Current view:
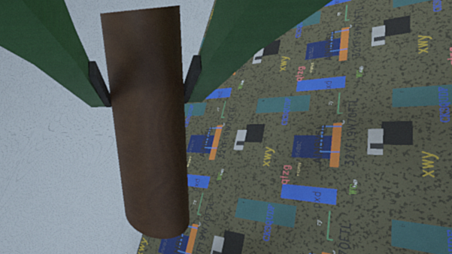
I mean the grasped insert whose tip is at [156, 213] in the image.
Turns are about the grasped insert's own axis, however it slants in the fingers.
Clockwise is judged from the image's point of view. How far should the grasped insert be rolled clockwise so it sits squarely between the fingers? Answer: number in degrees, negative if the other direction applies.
26

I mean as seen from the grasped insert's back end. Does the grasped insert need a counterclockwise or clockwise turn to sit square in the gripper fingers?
clockwise

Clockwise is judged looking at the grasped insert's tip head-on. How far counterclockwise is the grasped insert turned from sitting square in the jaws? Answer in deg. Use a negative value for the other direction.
-26
